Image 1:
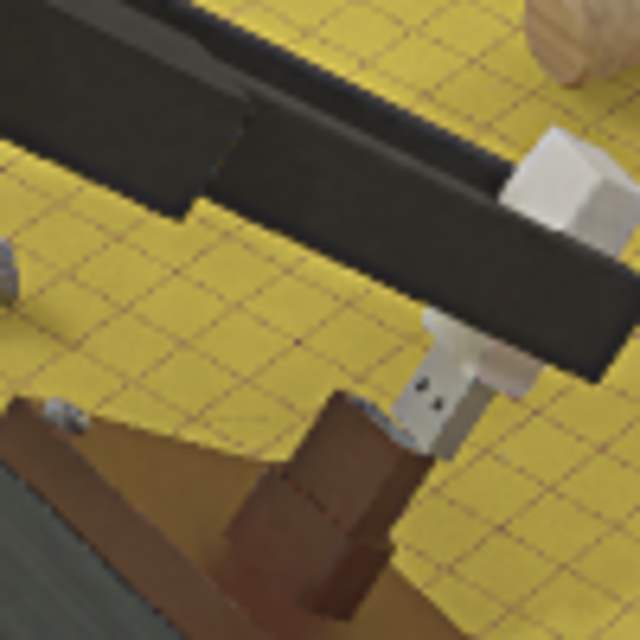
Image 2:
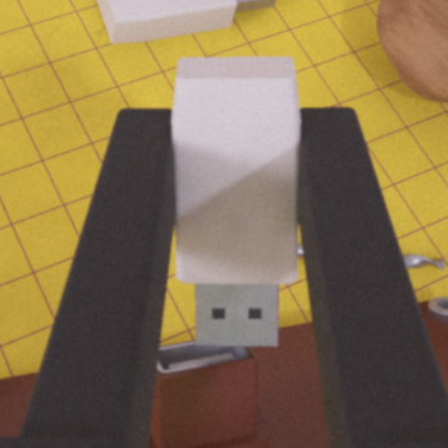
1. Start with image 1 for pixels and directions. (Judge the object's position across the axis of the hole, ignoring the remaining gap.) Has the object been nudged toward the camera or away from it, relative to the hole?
Toward it
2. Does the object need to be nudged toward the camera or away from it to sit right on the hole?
Away from it
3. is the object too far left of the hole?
no
